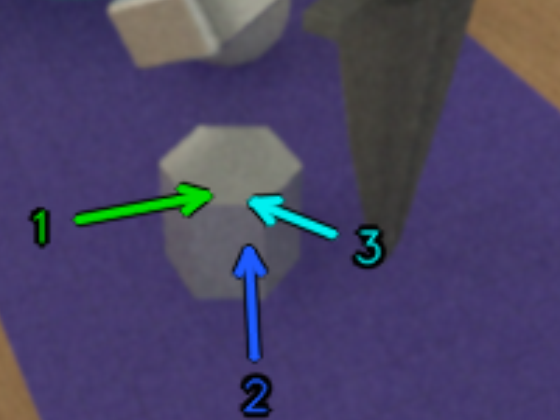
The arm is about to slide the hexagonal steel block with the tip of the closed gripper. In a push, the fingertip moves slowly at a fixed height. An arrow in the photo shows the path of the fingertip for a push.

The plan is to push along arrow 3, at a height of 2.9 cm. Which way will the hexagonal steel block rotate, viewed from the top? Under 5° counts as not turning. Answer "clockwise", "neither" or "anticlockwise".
neither
